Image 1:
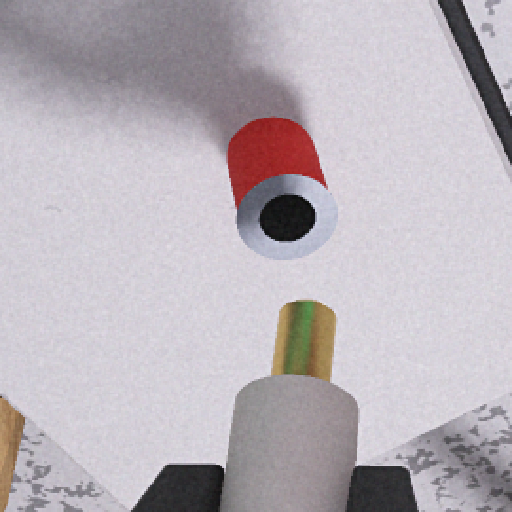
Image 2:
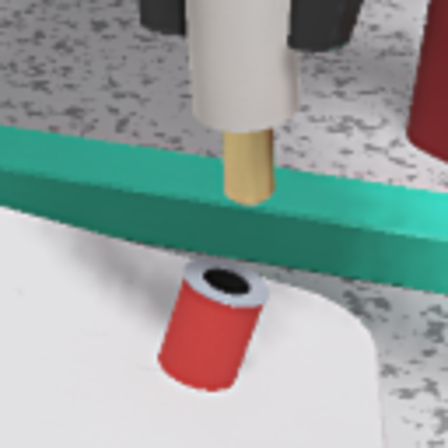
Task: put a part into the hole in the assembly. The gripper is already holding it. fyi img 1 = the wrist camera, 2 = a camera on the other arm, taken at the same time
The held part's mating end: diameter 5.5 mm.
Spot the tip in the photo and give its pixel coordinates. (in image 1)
(308, 310)

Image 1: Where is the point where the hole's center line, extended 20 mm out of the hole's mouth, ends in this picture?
(320, 343)

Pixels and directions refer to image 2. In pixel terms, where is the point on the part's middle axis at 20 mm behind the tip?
(242, 26)

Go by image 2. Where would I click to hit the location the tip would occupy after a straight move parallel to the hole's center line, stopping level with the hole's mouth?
(217, 289)

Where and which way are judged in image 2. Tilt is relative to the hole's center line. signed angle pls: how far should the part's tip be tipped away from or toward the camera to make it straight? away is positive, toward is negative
-10°

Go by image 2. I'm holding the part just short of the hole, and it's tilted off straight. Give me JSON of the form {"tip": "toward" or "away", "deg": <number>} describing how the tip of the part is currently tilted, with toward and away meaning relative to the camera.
{"tip": "away", "deg": 10}

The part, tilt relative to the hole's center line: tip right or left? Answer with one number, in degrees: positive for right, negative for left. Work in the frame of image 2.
+18

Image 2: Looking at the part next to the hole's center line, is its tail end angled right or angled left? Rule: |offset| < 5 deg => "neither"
left

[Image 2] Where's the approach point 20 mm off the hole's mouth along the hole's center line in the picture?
(281, 124)

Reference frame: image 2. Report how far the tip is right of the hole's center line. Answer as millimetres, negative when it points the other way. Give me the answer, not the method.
-0.7

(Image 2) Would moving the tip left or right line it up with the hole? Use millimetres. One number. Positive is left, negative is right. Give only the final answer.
-0.7

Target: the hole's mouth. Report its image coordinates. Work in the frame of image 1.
(287, 218)

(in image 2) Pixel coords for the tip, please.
(250, 195)

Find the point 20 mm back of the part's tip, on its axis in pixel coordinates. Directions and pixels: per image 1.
(287, 498)

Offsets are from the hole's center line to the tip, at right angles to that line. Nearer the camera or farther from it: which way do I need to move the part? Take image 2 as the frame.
Farther from it.

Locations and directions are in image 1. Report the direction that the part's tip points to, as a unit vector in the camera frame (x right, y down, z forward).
[0.01, -0.84, 0.54]

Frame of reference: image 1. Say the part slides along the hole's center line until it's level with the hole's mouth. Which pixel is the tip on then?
(289, 237)

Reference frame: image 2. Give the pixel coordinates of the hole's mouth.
(226, 282)

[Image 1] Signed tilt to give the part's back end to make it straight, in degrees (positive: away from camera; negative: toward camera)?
-13°

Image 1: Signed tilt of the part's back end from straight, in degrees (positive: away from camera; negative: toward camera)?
+13°
